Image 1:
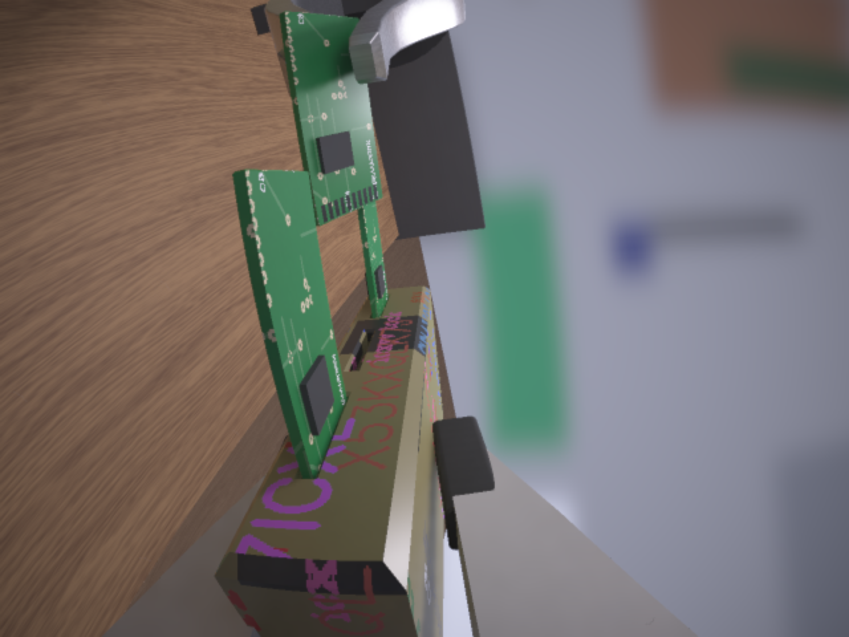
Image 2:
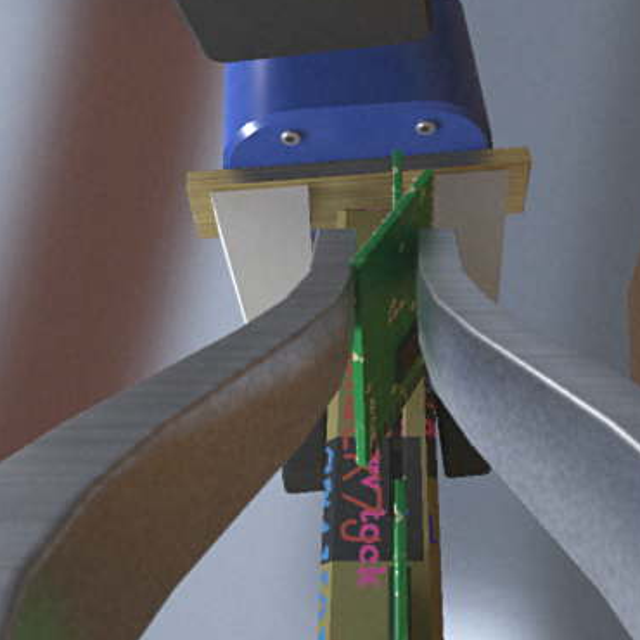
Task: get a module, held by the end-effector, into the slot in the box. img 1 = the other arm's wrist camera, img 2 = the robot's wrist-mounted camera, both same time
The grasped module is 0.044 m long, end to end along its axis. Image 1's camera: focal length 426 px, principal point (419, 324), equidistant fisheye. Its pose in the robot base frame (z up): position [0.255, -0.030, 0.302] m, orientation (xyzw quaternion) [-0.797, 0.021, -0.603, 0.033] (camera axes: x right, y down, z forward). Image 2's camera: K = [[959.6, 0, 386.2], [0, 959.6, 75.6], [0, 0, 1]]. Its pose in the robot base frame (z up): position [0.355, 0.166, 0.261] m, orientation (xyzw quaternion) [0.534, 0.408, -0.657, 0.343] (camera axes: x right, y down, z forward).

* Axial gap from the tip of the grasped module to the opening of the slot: 29 mm
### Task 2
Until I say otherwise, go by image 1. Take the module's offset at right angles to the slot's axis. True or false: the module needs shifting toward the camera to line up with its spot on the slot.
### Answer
True
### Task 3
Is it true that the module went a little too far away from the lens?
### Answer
Yes
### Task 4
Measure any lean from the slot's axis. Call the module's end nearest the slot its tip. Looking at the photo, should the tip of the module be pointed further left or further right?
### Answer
It should be pointed further left.
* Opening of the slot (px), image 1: (361, 347)
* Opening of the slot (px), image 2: (397, 452)
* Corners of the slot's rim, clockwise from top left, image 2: (392, 396), (402, 396), (403, 513), (392, 513)
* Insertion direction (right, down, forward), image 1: [0.11, 0.94, 0.32]
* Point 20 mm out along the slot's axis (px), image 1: (347, 258)
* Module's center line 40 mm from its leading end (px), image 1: (324, 31)
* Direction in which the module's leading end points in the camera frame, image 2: [0.01, 0.83, 0.55]
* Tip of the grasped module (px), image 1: (351, 210)
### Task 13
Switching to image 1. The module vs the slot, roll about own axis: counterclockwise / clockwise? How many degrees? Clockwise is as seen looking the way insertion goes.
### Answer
Clockwise, 28°
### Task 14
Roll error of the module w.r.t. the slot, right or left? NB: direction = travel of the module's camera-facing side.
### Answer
Left
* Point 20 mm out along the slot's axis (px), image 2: (398, 401)
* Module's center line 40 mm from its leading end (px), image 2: (394, 234)
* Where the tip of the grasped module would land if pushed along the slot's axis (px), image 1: (369, 336)
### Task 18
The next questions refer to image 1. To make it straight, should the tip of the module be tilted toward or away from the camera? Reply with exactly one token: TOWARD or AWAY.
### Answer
TOWARD
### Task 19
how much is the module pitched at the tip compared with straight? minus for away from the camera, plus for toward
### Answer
-10°
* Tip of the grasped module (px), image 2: (395, 413)
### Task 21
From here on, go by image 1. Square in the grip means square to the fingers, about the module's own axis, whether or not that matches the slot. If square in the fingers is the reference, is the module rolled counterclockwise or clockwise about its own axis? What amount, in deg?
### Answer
Clockwise, 28°
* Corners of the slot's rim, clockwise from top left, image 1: (365, 330), (373, 329), (356, 369), (347, 370)
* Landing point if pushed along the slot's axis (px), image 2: (394, 488)
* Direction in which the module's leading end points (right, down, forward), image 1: [0.11, 0.87, 0.49]
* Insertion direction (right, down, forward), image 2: [0.00, 0.72, 0.69]
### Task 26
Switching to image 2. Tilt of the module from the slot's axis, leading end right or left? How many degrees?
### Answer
Right, 1°
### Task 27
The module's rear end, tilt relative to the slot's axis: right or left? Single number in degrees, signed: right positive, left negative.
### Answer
-1
